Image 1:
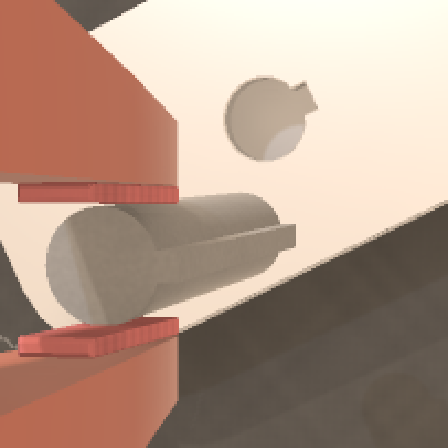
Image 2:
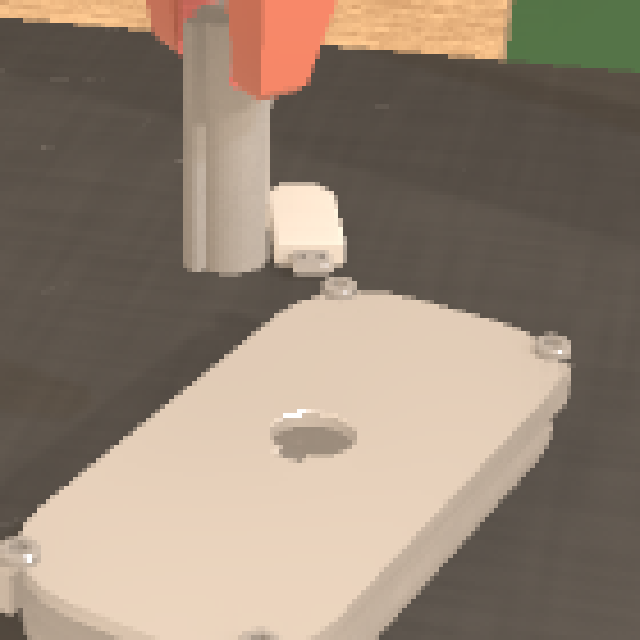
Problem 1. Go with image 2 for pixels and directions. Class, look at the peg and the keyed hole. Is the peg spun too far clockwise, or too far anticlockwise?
clockwise
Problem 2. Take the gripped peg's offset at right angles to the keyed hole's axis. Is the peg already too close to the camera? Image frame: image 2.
No
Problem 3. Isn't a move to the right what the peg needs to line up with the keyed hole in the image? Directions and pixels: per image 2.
Yes
